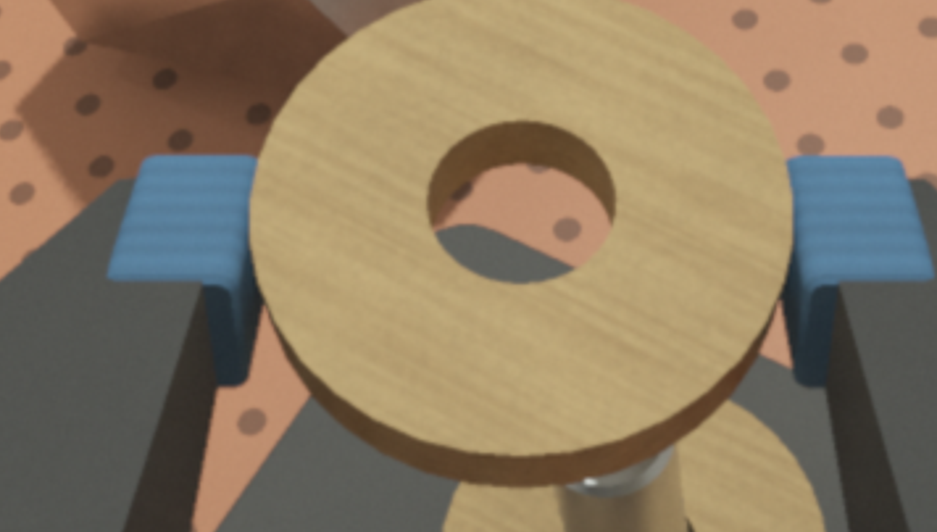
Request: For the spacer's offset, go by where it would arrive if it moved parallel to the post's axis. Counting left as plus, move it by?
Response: -3.4 mm
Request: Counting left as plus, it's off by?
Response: 3.4 mm
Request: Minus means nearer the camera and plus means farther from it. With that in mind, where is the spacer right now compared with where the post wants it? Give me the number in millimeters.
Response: +4.7 mm
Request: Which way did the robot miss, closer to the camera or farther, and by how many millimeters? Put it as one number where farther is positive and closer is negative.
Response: +4.7 mm
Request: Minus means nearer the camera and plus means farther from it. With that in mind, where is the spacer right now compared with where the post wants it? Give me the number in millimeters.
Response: +4.7 mm
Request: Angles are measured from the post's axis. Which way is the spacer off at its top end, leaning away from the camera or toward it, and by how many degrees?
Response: Toward the camera, 3°
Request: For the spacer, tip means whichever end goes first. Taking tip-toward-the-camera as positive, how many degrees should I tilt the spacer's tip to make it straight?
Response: 3 degrees
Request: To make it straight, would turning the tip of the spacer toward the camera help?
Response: Yes
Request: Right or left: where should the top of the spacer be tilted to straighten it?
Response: left
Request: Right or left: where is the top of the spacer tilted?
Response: right
